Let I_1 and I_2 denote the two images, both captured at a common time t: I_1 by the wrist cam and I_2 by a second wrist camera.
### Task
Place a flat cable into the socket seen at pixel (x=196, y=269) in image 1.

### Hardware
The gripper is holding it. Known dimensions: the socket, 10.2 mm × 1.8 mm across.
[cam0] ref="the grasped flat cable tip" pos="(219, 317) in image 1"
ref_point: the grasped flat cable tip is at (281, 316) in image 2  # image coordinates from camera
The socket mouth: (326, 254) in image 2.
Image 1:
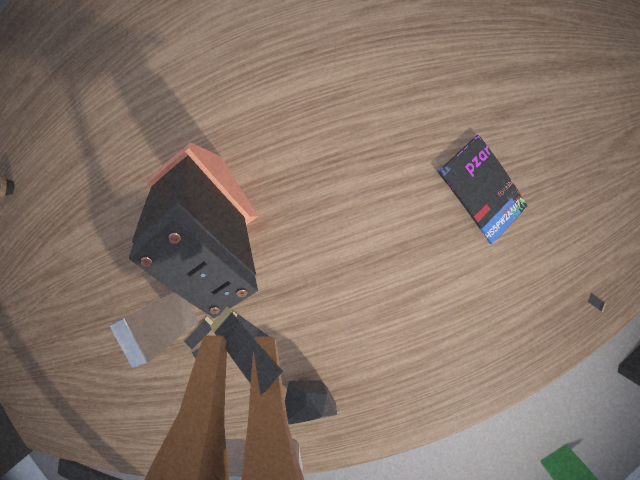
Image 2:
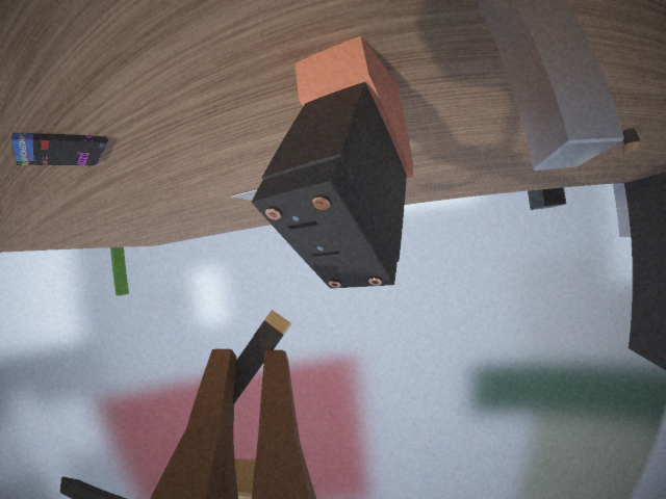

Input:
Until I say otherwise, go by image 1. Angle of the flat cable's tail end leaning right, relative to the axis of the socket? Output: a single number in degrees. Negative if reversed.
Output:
18
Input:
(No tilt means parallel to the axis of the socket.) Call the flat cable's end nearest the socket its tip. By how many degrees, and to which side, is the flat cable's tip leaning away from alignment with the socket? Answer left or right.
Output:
18 degrees, left
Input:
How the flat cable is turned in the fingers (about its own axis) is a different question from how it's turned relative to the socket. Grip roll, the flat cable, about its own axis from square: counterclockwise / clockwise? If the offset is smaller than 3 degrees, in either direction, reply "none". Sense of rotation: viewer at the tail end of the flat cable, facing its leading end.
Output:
counterclockwise
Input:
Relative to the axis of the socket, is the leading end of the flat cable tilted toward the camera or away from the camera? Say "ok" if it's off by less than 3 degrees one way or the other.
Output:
away
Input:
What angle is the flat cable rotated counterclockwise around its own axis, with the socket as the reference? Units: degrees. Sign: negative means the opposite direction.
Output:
0
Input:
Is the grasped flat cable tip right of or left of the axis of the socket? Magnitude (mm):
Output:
right, 7.9 mm
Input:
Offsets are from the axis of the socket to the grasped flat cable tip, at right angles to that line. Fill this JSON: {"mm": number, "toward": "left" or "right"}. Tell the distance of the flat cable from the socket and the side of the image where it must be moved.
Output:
{"mm": 7.9, "toward": "left"}
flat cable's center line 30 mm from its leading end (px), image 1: (261, 372)
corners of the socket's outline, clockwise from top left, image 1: (186, 274), (203, 261), (206, 264), (189, 276)
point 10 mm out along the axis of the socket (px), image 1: (196, 287)
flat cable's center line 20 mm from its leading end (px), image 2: (243, 369)
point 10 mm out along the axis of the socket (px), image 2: (319, 280)
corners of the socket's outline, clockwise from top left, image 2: (312, 254), (338, 251), (340, 254), (314, 257)
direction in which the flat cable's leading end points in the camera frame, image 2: [0.56, -0.78, 0.29]
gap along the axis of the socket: 25.3 mm
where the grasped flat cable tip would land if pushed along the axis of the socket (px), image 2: (303, 248)
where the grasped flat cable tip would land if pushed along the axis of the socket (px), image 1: (215, 268)
